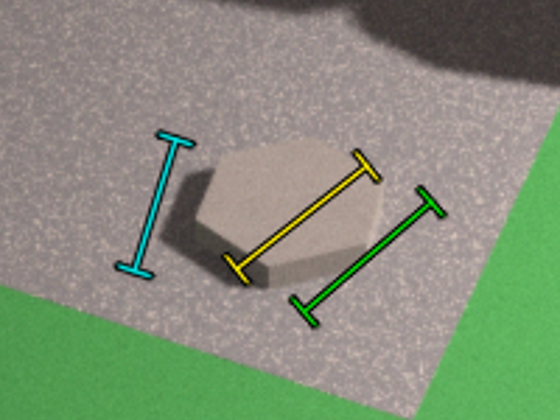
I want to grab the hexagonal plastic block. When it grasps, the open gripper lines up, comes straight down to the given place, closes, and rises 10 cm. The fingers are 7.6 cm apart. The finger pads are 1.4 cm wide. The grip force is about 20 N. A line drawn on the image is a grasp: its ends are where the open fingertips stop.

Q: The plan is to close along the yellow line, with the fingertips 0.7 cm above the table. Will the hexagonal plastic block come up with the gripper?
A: Yes.
